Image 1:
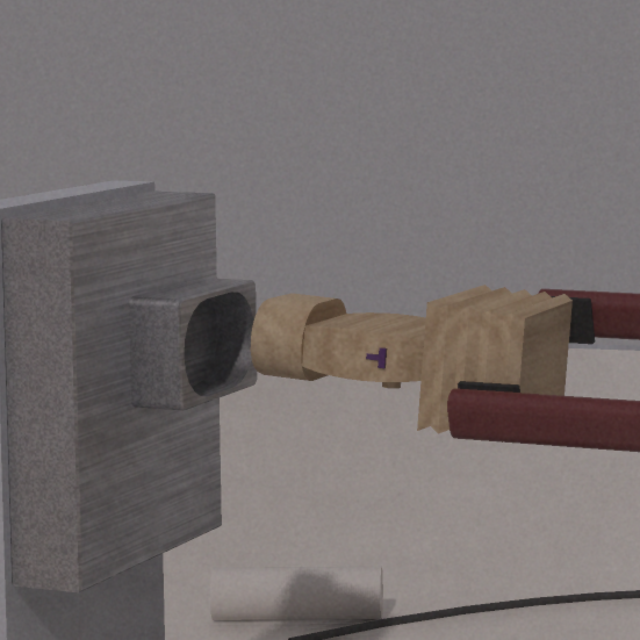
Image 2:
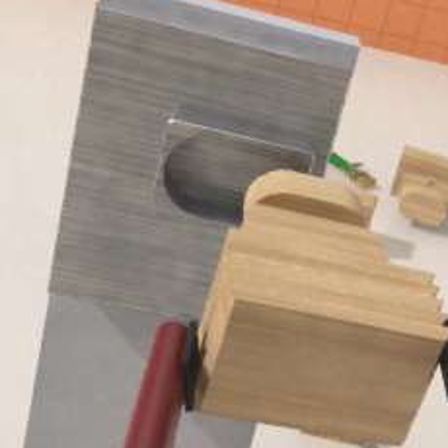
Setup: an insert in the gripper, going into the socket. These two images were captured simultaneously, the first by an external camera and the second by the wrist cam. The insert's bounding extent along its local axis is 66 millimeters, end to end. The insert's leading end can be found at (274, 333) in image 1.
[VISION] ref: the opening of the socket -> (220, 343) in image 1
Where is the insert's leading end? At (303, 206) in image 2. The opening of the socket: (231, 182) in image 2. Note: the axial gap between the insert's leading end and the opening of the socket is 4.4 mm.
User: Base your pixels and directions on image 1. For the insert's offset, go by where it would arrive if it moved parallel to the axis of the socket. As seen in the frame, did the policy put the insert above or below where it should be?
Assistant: Above
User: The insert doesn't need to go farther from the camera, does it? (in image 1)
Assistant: No, it doesn't.
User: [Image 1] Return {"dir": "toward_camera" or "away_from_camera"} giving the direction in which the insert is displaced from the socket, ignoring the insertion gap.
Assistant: {"dir": "away_from_camera"}
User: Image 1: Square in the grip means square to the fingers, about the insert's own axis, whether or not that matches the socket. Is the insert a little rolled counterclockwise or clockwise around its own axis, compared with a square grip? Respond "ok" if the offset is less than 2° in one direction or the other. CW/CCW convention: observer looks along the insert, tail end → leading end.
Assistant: Clockwise
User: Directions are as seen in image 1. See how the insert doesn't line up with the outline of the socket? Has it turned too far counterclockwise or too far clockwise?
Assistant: clockwise
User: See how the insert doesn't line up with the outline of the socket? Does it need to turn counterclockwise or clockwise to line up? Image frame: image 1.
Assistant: counterclockwise
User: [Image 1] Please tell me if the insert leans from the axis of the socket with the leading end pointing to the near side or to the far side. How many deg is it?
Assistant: Near side, 5°
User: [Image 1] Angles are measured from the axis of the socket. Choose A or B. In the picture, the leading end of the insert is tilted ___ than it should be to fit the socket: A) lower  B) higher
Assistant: B
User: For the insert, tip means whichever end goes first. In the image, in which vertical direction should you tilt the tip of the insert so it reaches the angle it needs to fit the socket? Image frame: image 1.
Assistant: Down
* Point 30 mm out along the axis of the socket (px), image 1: (339, 350)
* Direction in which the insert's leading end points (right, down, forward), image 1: [-0.96, -0.10, 0.27]
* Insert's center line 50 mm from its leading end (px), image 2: (316, 325)
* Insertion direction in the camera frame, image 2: [-0.08, -0.39, 0.92]
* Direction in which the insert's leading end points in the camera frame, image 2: [-0.13, -0.47, 0.87]
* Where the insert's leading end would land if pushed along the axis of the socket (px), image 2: (303, 199)
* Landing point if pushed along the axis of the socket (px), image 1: (257, 332)
